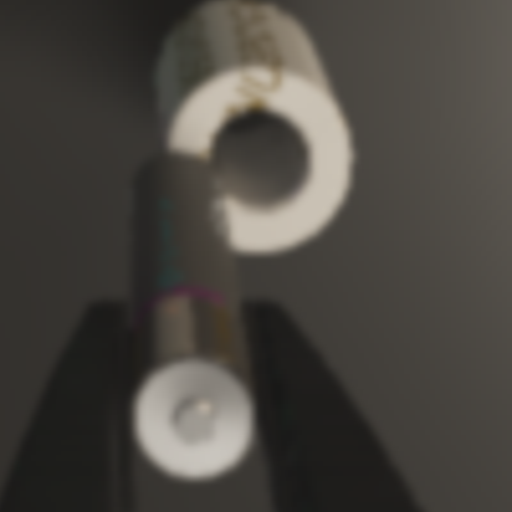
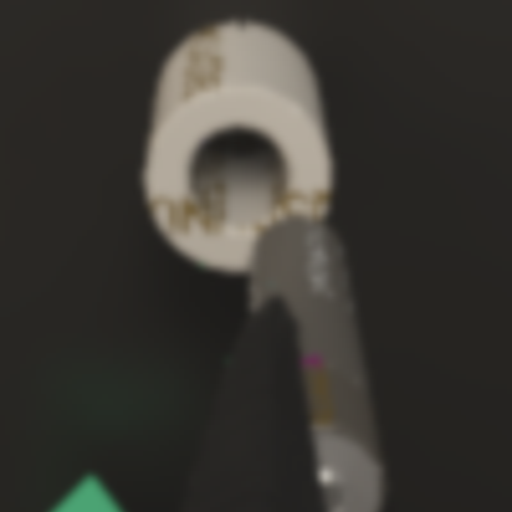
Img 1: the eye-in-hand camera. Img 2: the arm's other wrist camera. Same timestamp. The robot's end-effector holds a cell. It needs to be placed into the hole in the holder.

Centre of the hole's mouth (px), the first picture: [257, 160]
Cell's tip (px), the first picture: [177, 195]
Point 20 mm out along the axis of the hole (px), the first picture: [274, 228]
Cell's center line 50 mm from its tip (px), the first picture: [194, 418]
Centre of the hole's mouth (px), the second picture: [238, 179]
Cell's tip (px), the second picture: [296, 260]
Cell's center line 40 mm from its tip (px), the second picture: [316, 432]
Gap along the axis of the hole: 5.5 mm
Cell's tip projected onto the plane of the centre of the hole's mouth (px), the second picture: [294, 243]
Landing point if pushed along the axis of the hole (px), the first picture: [175, 177]
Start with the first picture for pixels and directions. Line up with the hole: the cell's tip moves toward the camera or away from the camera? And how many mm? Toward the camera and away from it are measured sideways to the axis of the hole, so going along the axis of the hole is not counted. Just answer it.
Toward, 0.4 mm
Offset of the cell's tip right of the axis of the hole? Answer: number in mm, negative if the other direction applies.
-13.1
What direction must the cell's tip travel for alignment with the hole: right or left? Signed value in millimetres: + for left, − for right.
-13.1
